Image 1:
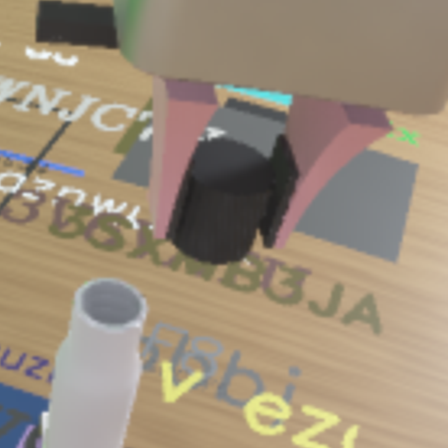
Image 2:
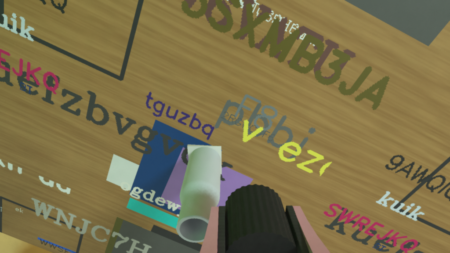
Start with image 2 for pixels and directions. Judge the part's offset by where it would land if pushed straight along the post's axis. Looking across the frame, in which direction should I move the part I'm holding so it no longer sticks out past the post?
To the left.
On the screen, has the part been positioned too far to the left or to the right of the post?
It has been positioned too far to the right.
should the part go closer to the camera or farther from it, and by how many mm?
farther from the camera, 20.9 mm
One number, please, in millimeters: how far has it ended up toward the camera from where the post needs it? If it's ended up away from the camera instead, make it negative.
+20.9 mm
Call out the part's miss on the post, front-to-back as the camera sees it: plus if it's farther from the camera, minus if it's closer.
-20.9 mm
